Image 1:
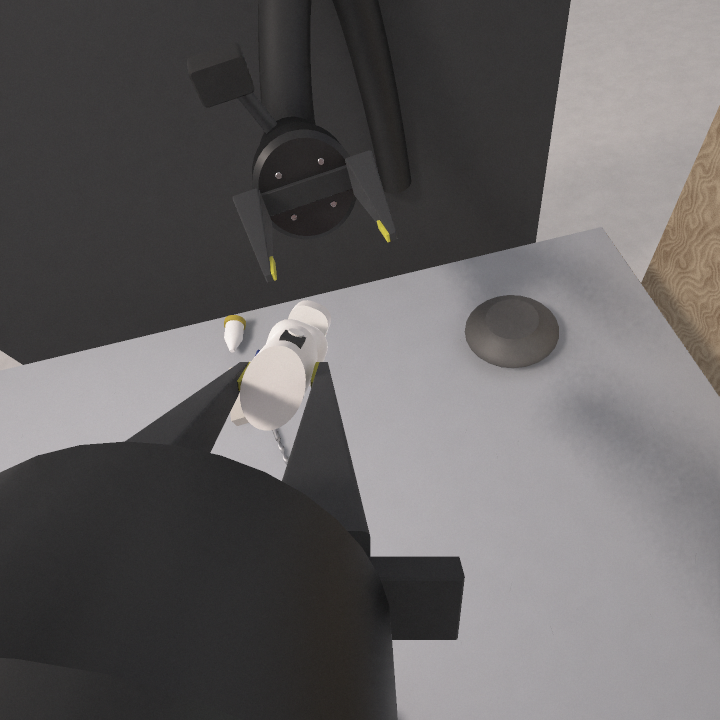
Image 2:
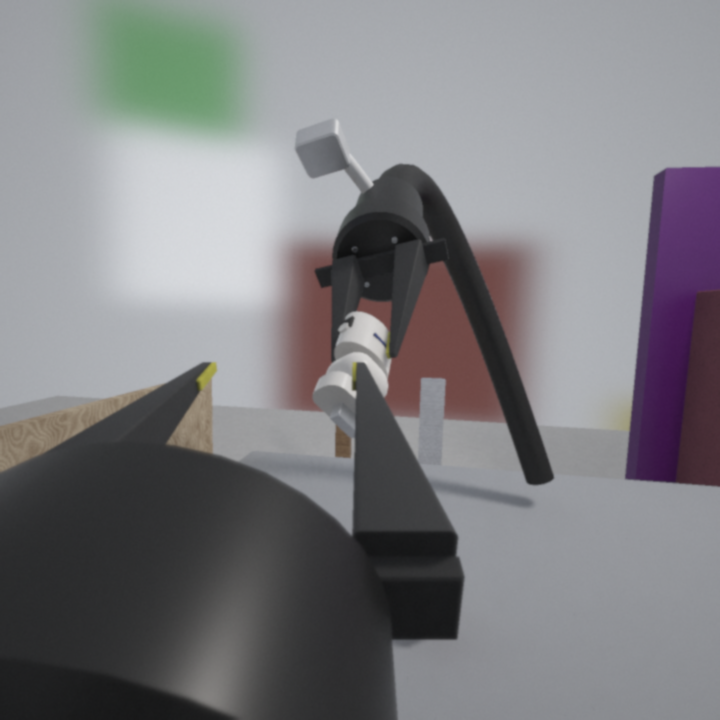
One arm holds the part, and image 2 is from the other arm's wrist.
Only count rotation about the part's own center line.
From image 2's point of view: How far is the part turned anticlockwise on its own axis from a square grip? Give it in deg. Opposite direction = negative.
21
